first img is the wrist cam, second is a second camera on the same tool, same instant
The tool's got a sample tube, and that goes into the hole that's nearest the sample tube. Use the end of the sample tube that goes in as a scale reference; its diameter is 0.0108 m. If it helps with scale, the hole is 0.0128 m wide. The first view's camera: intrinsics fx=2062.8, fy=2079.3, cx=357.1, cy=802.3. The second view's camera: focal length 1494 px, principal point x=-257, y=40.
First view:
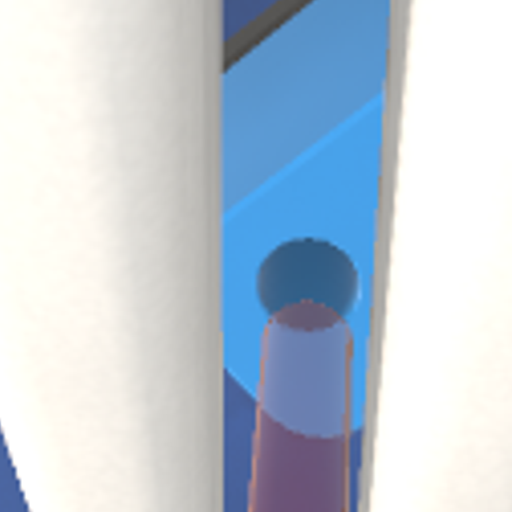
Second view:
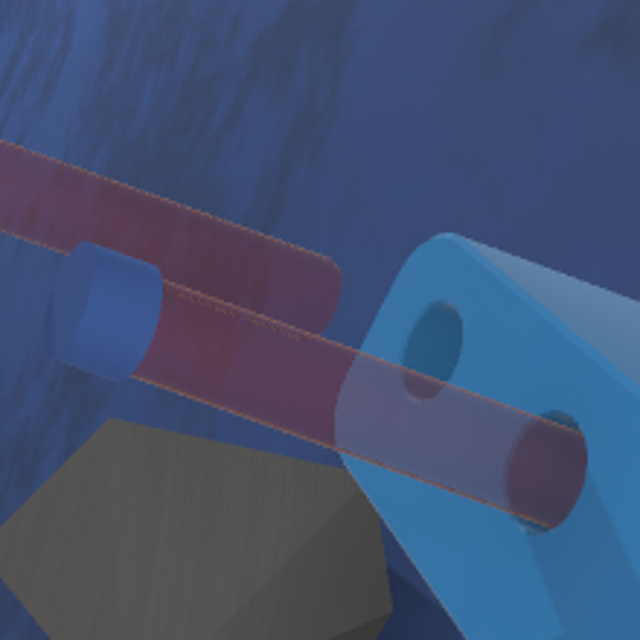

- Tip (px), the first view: x=307, y=337
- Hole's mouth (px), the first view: x=308, y=286
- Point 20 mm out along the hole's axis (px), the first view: x=307, y=370
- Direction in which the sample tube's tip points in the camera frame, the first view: [0.01, -0.70, 0.71]
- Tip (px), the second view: x=321, y=300
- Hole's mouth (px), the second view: x=429, y=350
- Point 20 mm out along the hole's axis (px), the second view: x=284, y=297
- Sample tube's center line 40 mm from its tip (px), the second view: x=20, y=192
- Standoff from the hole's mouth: 16.2 mm
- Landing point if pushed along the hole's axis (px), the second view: x=440, y=344
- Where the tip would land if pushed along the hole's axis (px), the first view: x=308, y=271
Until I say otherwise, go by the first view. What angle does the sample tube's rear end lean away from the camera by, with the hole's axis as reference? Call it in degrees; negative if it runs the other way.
2.4
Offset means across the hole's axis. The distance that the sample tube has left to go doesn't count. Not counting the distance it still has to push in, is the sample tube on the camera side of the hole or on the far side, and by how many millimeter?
On the camera side, 2.2 mm.
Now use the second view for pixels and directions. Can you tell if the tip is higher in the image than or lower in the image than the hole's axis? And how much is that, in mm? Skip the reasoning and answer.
Higher, 1.2 mm
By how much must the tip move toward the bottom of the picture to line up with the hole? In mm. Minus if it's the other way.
1.2
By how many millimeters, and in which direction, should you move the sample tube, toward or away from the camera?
1.8 mm away from the camera
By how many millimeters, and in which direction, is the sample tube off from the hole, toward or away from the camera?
1.8 mm toward the camera
